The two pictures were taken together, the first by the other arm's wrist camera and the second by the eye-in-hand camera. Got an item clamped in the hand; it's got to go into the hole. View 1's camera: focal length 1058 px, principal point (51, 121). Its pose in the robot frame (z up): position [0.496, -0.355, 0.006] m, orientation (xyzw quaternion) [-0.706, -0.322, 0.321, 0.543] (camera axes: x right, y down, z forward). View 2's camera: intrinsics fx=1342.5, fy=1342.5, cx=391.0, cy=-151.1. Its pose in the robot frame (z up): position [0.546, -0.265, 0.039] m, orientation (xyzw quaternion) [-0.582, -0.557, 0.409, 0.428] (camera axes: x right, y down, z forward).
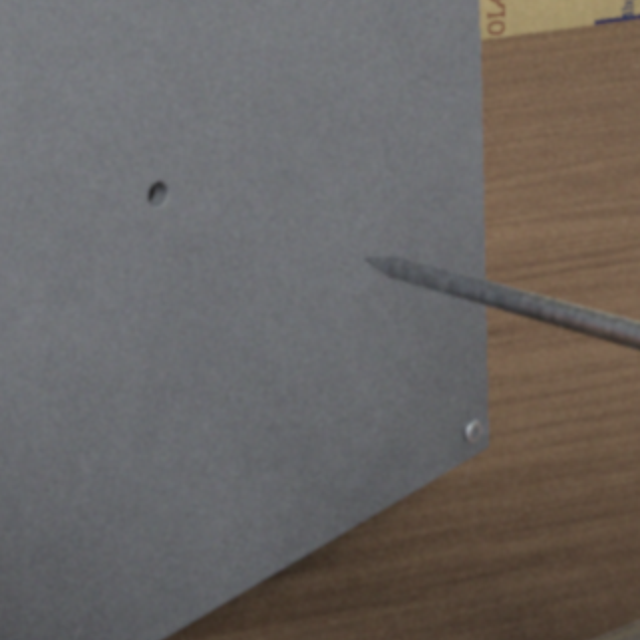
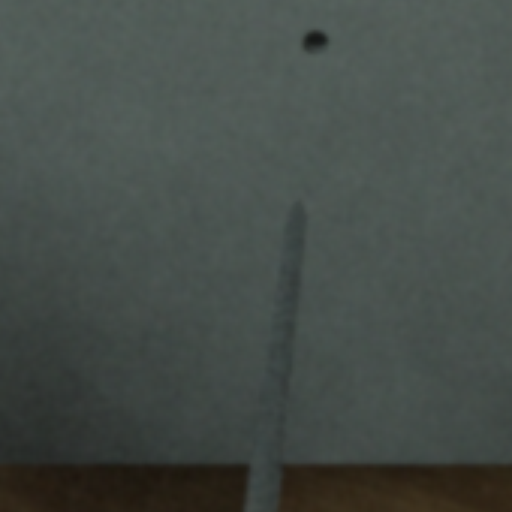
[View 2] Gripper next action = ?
Shift the item 0.9 mm toward the camera. Then guide it straight in.
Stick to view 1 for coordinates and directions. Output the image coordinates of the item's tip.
(365, 259)
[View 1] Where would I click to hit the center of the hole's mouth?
(158, 194)
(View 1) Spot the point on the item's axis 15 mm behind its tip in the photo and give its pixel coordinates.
(493, 295)
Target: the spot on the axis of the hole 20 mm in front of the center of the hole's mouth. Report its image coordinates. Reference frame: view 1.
(268, 224)
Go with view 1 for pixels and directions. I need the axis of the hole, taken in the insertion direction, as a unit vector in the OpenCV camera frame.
[-0.55, -0.12, 0.83]
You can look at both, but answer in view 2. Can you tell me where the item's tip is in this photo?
(298, 200)
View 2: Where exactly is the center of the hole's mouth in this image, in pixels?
(316, 44)
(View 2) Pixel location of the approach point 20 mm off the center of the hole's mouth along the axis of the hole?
(306, 123)
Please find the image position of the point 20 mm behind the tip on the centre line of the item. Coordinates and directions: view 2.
(282, 328)
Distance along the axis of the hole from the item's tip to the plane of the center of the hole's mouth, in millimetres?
34.0 mm
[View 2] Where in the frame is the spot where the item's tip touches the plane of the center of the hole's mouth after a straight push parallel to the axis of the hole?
(316, 50)
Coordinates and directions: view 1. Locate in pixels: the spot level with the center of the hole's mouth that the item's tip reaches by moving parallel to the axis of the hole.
(159, 201)
